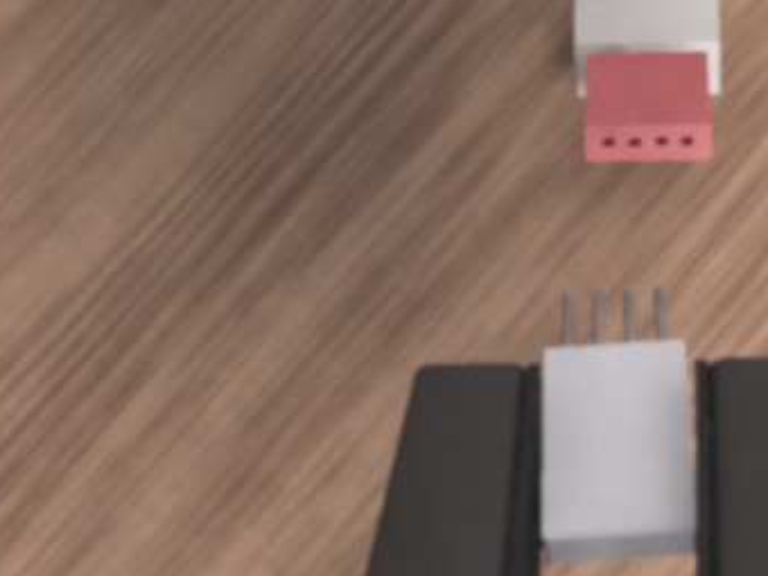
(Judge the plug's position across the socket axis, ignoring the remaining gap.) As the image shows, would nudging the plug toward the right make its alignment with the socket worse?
No

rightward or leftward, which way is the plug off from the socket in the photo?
leftward

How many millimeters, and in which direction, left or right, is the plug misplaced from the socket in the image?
2.9 mm, left

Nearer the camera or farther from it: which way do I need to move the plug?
Farther from it.

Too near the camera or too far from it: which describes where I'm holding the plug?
Too near the camera.

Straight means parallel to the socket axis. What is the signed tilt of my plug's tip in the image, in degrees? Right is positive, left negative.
-2°

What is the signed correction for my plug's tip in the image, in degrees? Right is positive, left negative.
2°

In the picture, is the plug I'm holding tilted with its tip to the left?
Yes
